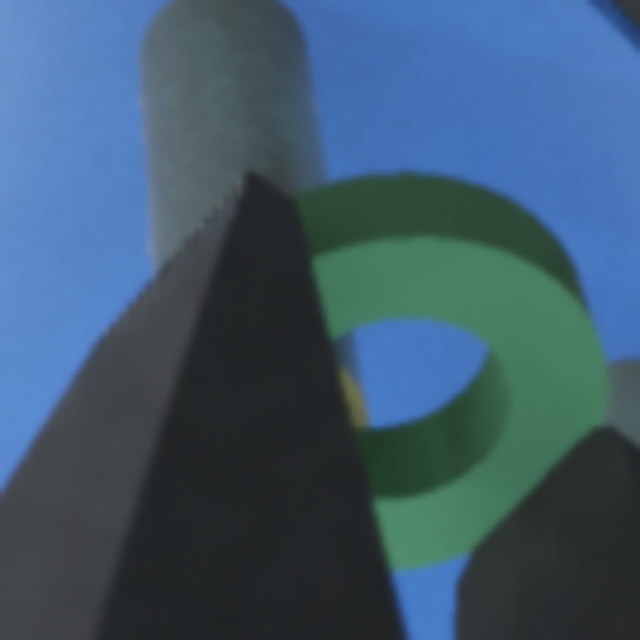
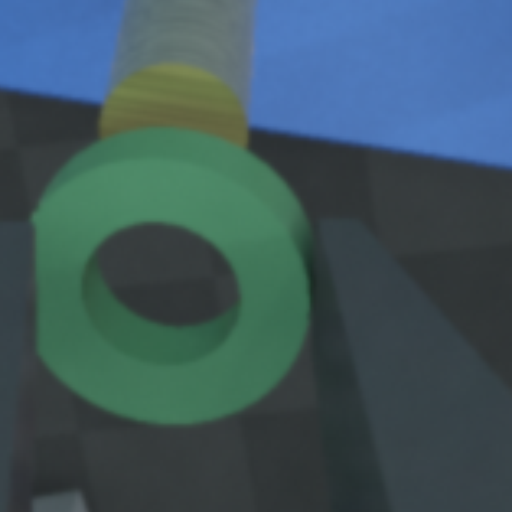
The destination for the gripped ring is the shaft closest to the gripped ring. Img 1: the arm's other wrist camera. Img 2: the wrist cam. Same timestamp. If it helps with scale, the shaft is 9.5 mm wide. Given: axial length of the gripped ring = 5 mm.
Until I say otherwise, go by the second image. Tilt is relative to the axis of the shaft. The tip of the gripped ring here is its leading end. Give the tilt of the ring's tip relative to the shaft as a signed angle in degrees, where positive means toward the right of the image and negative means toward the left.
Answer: +6°
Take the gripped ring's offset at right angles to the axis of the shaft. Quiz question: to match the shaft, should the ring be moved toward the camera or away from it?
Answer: Toward it
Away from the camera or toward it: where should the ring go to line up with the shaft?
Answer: Toward it
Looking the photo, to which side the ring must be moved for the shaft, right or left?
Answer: Left
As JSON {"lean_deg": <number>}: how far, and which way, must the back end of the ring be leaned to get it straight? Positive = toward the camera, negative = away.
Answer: {"lean_deg": -2}
